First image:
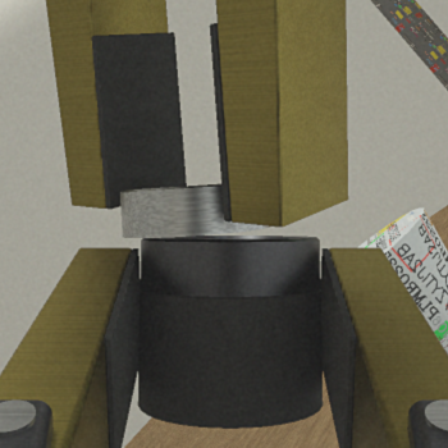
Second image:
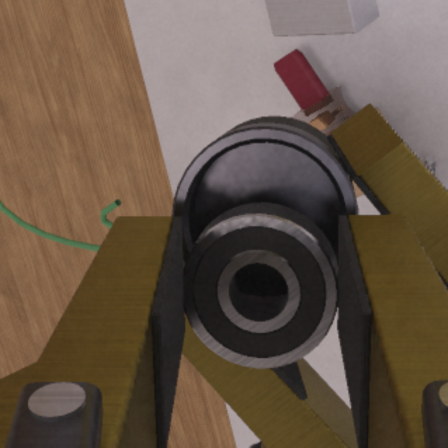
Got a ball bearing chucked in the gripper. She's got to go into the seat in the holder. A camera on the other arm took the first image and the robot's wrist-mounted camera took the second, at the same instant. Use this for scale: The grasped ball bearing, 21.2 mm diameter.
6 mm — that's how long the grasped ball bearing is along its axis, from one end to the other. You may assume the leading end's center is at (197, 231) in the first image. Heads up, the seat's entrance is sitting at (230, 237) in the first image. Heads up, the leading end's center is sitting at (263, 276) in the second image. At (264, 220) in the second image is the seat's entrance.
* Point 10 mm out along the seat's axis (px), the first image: (230, 170)
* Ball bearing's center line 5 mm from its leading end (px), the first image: (194, 196)
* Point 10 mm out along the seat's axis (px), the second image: (258, 235)
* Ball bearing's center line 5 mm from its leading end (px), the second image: (259, 288)
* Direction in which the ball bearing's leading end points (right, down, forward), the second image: [0.12, -0.08, 0.99]
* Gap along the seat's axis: 0.9 mm
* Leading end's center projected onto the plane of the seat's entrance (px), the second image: (264, 274)
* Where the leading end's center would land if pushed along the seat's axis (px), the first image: (197, 238)

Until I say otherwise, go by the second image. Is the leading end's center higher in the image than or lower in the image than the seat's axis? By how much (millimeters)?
Lower, 7.7 mm

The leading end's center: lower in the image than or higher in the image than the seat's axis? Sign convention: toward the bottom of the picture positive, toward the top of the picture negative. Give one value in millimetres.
7.7

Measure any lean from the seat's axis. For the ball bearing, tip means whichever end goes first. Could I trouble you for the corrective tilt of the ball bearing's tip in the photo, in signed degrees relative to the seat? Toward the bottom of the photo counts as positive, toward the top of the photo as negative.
+4°

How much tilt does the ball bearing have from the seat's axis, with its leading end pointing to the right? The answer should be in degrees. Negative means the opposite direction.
2

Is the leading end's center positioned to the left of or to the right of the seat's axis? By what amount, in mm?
0.0 mm

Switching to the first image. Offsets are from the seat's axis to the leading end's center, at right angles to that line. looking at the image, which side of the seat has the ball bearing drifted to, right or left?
left

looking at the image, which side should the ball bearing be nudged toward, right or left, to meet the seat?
right
